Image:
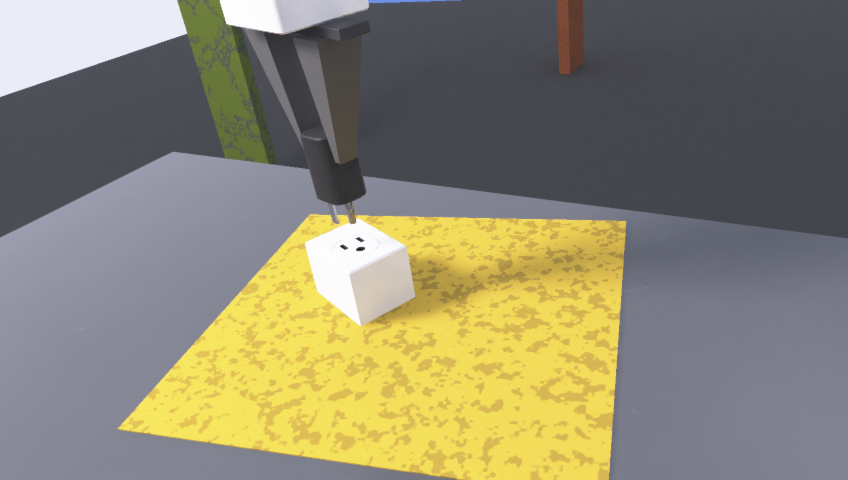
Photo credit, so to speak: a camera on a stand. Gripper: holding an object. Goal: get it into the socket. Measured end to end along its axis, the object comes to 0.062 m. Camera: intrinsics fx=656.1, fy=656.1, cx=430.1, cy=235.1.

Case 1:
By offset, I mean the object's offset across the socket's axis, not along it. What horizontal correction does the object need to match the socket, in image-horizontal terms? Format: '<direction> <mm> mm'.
right 1.4 mm
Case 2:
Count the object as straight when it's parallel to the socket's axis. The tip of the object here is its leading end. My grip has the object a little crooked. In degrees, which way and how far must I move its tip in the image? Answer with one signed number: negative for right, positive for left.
2.0°
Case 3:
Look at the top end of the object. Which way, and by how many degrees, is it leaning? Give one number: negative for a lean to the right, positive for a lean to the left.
+2.0°
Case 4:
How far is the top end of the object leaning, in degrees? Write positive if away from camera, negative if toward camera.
+4.7°
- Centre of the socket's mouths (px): [356, 245]
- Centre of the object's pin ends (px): [348, 221]
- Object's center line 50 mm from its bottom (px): [329, 148]
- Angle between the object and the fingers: 5.3°
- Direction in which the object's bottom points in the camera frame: [0.18, 0.89, 0.42]
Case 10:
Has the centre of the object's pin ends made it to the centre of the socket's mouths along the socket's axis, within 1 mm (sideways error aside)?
No
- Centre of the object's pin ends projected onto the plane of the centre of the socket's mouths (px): [353, 246]
